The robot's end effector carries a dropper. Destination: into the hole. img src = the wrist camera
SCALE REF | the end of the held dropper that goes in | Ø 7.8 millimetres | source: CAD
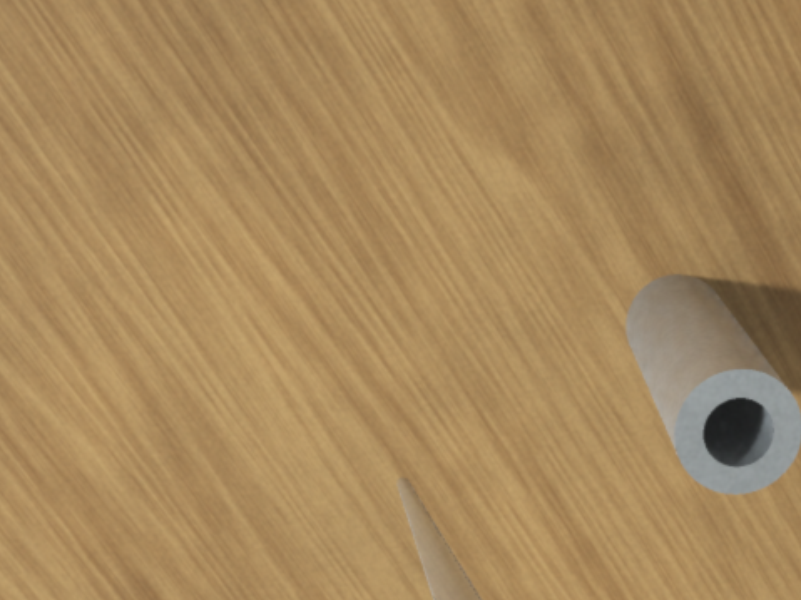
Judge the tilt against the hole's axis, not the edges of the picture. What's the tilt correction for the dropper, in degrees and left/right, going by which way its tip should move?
10.7° right
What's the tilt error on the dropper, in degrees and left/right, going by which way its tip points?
10.7° left
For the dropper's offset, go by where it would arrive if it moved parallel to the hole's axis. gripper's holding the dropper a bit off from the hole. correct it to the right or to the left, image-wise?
to the right
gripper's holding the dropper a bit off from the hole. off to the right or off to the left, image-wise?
to the left
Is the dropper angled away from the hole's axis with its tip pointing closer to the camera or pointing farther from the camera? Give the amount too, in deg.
Closer, 13.8 degrees
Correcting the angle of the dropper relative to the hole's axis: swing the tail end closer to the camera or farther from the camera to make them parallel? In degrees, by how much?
Closer, 13.8 degrees
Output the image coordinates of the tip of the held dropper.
(403, 483)
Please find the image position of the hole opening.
(738, 432)
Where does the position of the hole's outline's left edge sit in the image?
(703, 440)
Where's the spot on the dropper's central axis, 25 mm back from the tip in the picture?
(450, 586)
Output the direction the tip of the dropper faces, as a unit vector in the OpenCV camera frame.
[-0.29, -0.54, 0.79]
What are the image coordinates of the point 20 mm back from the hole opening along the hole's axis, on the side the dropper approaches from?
(765, 479)
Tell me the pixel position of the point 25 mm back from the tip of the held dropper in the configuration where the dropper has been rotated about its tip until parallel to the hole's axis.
(396, 550)
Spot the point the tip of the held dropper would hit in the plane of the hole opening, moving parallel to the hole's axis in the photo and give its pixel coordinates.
(404, 468)
